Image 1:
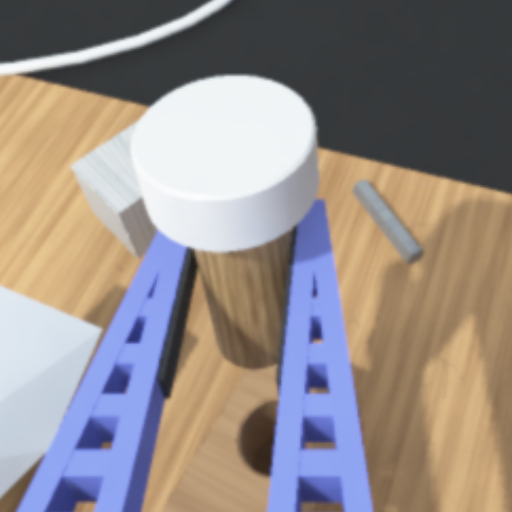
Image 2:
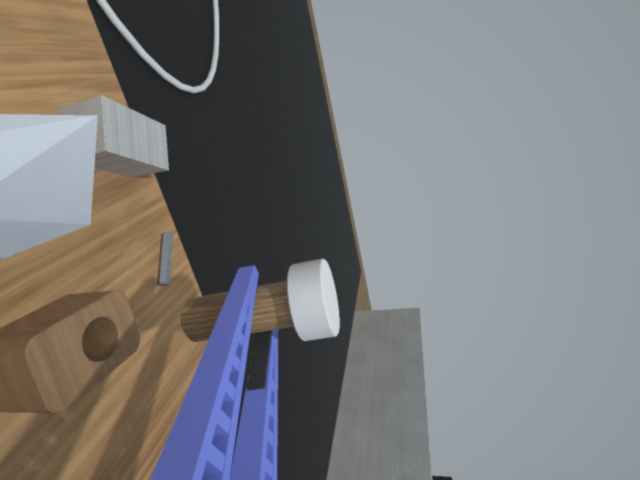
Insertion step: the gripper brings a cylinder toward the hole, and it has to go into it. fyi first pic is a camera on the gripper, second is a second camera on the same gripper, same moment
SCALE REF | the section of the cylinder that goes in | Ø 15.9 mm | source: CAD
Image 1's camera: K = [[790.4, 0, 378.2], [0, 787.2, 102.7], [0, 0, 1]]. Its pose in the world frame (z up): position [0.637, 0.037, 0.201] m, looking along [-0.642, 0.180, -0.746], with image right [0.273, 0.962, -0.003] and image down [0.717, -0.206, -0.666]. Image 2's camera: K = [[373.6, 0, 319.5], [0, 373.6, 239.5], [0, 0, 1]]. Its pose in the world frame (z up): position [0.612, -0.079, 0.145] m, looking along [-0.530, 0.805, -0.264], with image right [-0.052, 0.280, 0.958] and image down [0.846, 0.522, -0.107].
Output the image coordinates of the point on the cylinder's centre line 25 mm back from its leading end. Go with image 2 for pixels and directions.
(254, 309)
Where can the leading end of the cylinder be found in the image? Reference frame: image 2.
(190, 320)
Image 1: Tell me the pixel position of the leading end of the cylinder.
(259, 336)
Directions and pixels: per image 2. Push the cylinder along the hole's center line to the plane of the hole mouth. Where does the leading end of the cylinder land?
(110, 325)
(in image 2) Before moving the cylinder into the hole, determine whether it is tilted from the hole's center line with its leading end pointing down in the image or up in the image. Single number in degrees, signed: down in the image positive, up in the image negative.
6
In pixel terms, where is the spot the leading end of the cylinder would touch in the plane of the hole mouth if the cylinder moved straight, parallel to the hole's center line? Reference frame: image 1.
(278, 407)
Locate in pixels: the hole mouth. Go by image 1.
(277, 435)
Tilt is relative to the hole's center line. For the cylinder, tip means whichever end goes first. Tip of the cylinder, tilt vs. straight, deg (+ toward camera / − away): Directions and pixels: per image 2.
5°
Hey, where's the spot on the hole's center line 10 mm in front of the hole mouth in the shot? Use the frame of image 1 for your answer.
(272, 418)
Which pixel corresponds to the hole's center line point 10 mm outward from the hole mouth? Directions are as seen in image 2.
(124, 338)
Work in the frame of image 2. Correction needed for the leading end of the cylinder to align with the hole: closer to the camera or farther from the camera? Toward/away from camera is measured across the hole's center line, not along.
Closer
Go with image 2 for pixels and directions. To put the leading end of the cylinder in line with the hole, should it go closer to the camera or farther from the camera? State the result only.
Closer
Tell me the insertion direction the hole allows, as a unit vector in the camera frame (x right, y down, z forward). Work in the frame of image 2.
[-0.96, 0.11, 0.26]
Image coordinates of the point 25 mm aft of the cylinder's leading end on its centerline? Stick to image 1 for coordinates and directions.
(245, 251)
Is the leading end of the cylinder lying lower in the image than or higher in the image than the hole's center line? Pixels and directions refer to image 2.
Higher
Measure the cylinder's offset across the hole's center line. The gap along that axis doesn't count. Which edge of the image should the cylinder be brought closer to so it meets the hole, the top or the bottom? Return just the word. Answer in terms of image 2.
bottom
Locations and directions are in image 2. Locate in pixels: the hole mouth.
(102, 339)
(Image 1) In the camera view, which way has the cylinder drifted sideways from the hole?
To the right
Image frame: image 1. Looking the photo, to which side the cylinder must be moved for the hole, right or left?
Left
